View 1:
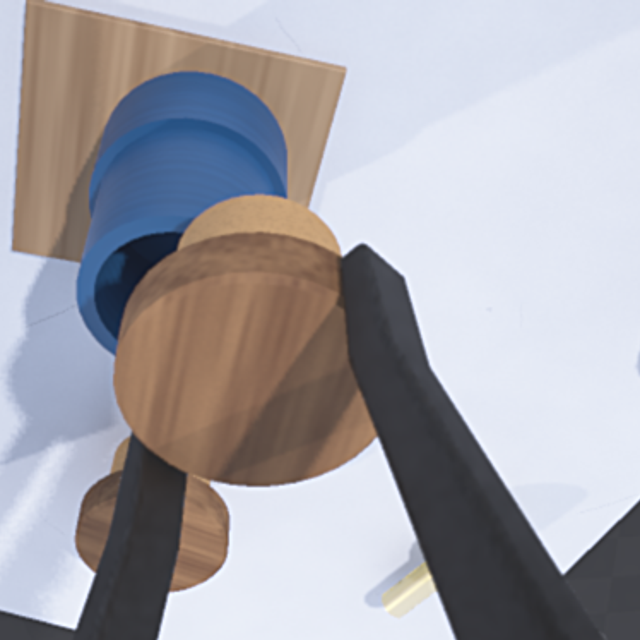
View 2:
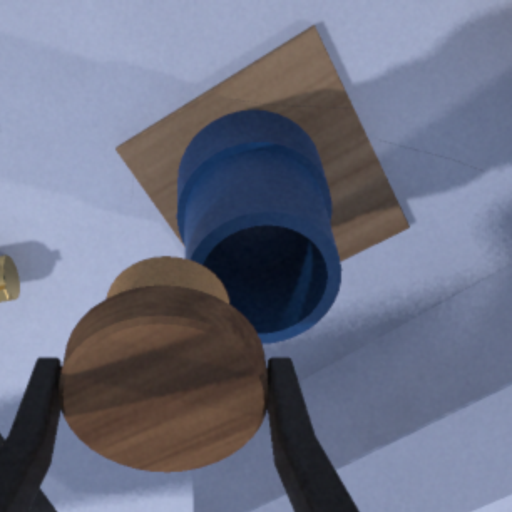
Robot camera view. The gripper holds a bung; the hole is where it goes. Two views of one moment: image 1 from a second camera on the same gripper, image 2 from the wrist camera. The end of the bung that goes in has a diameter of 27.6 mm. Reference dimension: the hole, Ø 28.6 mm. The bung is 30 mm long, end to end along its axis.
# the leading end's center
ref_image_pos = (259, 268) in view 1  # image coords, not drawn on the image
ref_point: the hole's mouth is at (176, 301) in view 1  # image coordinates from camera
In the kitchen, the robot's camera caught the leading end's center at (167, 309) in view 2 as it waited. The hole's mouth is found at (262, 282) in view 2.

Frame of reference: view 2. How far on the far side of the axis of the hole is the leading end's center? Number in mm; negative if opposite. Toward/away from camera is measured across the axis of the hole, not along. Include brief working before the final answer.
View 2: leading end at (167, 309), hole at (262, 282)
View 1: leading end at (259, 268), hole at (176, 301)
Let g be the gap along the axis, d the offset away from view 2's camera, and s the offset to the right in view 2
s ≈ -20.9 mm
In view 2 it looks 2.6 mm out along the axis: 0.56 g + 0.83 d + 0.09 s = 2.6
In view 1 it looks -7.0 mm out along the axis: 0.61 g - 0.4 d + 0.68 s = -7.0
Solving: g = 10.7 mm, d = -1.8 mm
Answer: -1.8

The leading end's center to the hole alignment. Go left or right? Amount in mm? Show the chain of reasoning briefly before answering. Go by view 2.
Leading end at (167, 309), hole at (262, 282)
Gap along the axis ≈ 10.9 mm
Pushed straight in, it lands at (168, 281)
Its miss has a component of 94.4 px left
Scale that way ≈ 4.51 px/mm
Offset = 94.4 / 4.51 = 20.9 mm
Answer: Right, 20.9 mm

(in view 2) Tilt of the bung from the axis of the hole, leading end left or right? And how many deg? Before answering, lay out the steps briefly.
Leading end at (167, 309)
20 mm back along its center line: (165, 370)
If it were straight, that would be at (165, 370)
The difference has a component of 0.7 px left
At about 5.2 px/mm, that's 0.7 / 5.2 = 0.1 mm
Its tail end leans asin(0.1 / 20) = 0° that way
Answer: 0°

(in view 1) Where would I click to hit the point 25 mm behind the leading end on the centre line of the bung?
(256, 372)

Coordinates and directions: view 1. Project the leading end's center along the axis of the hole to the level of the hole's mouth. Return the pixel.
(261, 229)
